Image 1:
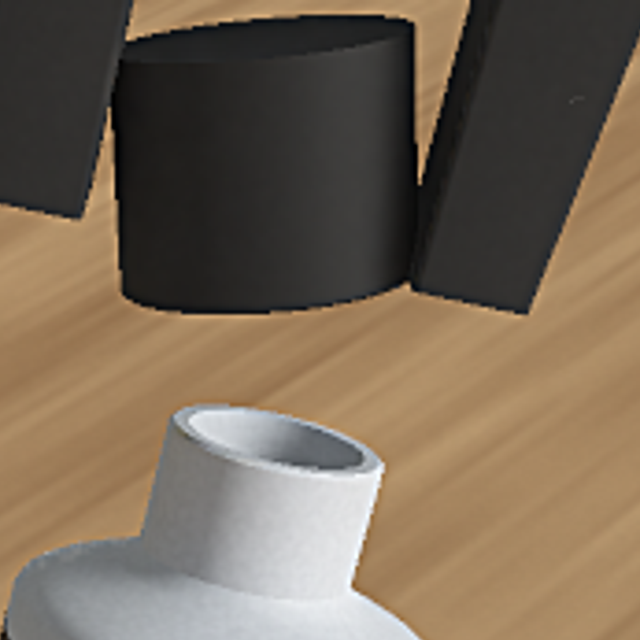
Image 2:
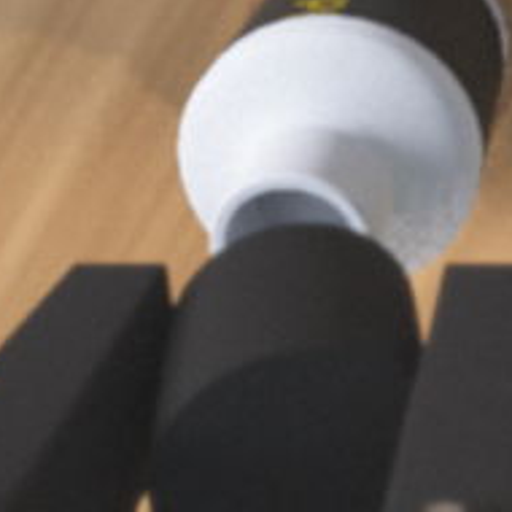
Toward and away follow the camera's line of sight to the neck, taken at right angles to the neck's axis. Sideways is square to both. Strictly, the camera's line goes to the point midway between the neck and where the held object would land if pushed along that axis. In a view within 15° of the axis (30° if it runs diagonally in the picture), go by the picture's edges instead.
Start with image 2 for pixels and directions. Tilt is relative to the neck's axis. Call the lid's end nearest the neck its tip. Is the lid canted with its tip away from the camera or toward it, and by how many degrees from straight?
Tip away from the camera, 7.5°

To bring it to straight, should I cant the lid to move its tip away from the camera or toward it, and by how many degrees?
Tip toward the camera, 7.5°

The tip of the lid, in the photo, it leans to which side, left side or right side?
left

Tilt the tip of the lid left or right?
Right

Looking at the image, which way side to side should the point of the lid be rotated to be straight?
Right

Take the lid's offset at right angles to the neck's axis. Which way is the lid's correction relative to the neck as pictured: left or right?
Left

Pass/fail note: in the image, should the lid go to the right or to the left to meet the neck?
To the left

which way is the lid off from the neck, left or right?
right
